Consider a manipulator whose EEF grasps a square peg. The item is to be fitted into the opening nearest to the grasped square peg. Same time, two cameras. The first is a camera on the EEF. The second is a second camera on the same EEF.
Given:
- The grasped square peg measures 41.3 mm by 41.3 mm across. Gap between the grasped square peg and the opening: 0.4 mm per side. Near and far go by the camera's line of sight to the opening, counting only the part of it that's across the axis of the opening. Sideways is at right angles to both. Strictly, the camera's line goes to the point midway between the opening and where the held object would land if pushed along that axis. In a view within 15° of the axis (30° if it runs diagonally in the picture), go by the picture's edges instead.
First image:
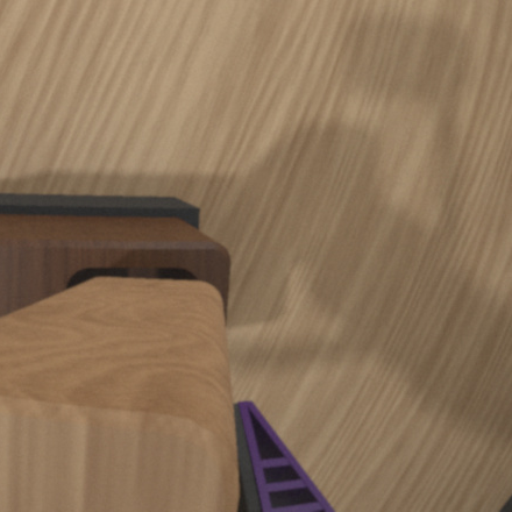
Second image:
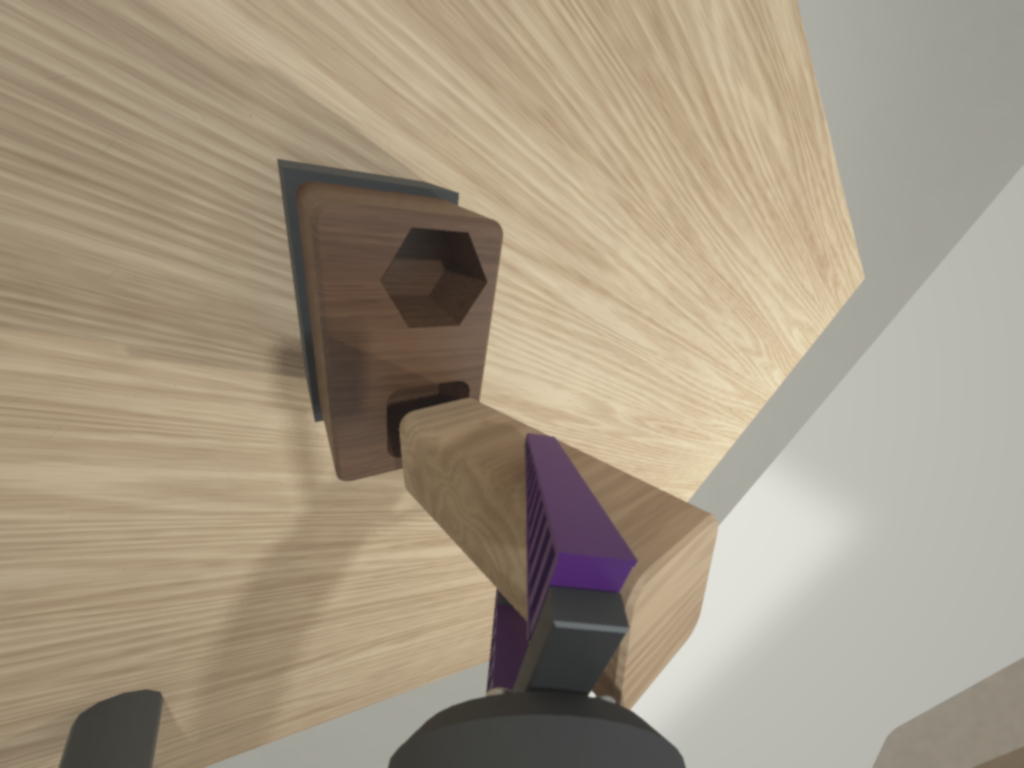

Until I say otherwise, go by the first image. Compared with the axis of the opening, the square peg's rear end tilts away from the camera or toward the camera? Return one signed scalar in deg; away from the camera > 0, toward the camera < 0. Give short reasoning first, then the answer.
Tip at (147, 350)
50 mm back along its center line: (117, 402)
If it were straight, that would be at (181, 434)
The difference has a component of 47.3 px toward the camera
At about 4.22 px/mm, that's 47.3 / 4.22 = 11.2 mm
Its rear end leans asin(11.2 / 50) = 13° that way, so its tip points away from the camera
So: -13
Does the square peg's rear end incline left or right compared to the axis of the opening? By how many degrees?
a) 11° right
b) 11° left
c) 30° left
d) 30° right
b
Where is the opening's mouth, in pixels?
(131, 332)
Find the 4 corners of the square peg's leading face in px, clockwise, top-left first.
(83, 279), (219, 285), (210, 418), (77, 407)
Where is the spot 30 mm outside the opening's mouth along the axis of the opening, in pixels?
(145, 369)
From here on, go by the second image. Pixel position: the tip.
(442, 444)
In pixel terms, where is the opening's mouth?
(429, 419)
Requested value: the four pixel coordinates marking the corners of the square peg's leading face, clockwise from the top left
(400, 415), (475, 397), (477, 467), (406, 494)
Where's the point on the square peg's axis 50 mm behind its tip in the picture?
(507, 491)
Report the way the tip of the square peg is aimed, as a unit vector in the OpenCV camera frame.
[-0.63, -0.24, 0.74]
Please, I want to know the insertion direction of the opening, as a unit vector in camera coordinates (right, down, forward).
[-0.50, -0.50, 0.71]
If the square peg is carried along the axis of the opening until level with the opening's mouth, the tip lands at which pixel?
(430, 423)
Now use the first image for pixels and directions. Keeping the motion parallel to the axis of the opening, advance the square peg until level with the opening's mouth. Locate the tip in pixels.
(139, 331)
